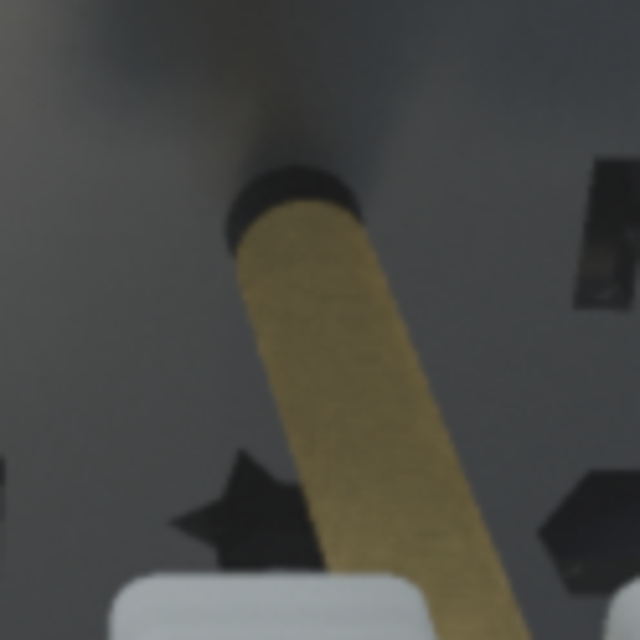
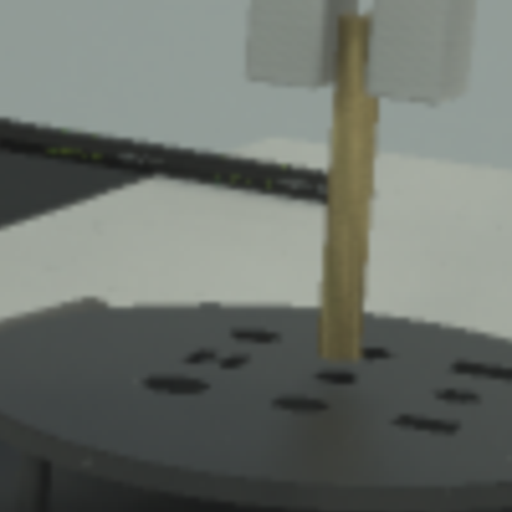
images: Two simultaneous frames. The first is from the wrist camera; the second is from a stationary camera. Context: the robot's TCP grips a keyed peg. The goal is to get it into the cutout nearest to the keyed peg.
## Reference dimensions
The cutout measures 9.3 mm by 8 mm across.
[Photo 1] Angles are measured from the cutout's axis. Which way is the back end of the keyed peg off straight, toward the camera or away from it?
Toward the camera, by 2°.
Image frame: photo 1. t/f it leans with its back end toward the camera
true
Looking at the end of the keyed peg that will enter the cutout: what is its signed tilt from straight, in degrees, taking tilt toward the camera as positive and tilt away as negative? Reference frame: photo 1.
-2°
